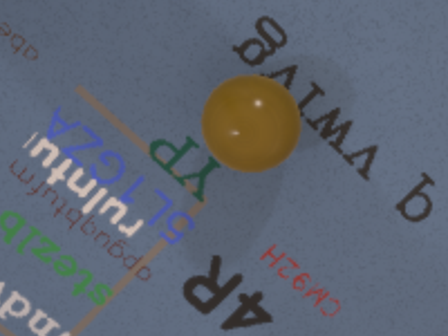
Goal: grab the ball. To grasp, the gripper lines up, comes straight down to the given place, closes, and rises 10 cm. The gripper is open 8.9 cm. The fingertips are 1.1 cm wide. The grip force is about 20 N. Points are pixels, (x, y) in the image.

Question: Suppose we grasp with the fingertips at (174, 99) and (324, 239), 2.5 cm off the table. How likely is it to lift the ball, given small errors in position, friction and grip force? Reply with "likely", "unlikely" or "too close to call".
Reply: unlikely
